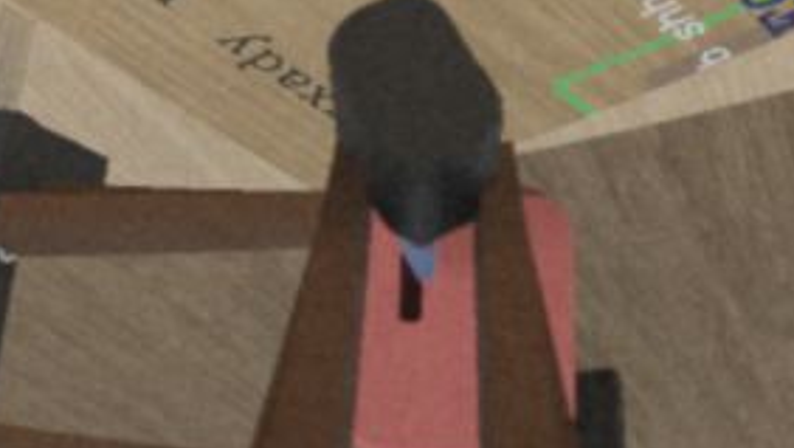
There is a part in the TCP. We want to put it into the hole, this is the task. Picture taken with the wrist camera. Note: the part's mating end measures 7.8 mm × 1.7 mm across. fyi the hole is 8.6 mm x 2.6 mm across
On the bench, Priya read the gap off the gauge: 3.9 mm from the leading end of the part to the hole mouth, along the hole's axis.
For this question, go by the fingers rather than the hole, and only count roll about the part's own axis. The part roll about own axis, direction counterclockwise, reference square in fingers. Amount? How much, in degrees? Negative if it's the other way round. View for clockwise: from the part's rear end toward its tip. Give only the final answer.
+29
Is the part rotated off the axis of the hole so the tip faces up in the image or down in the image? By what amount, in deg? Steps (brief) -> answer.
Tip at [412, 259]
30 mm back along its center line: [413, 152]
If it were straight, that would be at [413, 171]
The difference has a component of 19.6 px up in the image
At about 10.9 px/mm, that's 19.6 / 10.9 = 1.8 mm
Its rear end leans asin(1.8 / 30) = 3° that way, so its tip points down in the image
Final answer: Down, 3 degrees
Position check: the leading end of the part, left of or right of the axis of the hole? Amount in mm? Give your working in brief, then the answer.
Tip at [412, 259], hole at [411, 284]
Gap along the axis ≈ 3.9 mm
Pushed straight in, it lands at [412, 268]
Its miss has a component of 1.9 px right
Scale that way ≈ 9.19 px/mm
Offset = 1.9 / 9.19 = 0.2 mm
Final answer: Right, 0.2 mm
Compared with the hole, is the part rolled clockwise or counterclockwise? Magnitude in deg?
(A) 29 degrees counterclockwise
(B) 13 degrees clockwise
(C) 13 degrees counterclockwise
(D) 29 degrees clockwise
A
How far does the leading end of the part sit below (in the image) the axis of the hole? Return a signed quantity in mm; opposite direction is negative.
-1.8
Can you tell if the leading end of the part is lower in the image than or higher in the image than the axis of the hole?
Higher
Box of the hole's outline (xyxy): [397, 246, 424, 322]
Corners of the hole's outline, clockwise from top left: [400, 246], [424, 247], [421, 322], [397, 321]
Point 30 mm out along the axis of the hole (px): [411, 204]
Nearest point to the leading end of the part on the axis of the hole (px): [411, 275]
